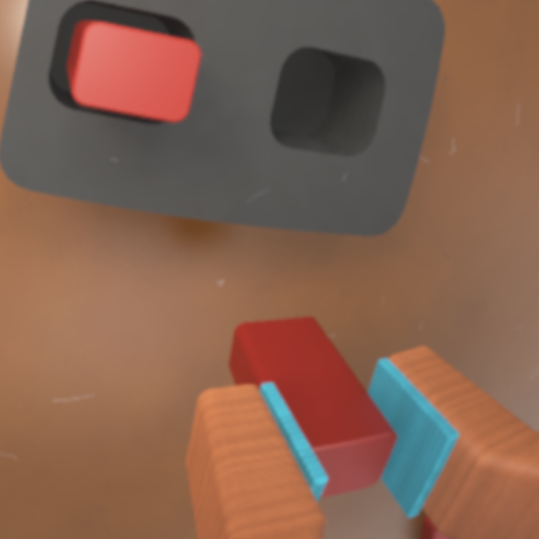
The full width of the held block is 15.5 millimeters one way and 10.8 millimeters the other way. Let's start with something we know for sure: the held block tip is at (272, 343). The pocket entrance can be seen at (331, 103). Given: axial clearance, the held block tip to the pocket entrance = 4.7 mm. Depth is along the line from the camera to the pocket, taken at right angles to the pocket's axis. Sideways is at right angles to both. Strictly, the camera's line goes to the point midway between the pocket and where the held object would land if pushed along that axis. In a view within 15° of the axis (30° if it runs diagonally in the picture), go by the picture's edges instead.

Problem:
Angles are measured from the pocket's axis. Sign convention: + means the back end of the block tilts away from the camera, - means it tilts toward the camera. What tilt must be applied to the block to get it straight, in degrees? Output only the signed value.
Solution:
+5

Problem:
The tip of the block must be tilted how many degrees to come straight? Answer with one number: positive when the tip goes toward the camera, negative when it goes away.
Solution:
+5°

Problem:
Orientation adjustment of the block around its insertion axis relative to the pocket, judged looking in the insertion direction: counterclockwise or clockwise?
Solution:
clockwise

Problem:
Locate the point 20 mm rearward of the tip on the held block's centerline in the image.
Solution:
(307, 410)

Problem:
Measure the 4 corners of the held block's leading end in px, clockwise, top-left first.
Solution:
(234, 321), (317, 314), (307, 363), (226, 371)

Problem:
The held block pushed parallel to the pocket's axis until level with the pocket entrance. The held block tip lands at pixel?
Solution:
(263, 330)

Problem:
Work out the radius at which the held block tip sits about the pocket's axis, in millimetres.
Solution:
43
